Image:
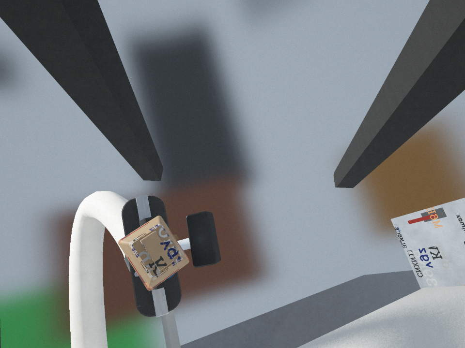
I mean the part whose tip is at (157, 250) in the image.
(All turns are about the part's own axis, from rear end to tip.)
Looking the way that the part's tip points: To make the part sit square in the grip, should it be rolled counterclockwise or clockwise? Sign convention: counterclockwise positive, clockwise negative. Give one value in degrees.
22
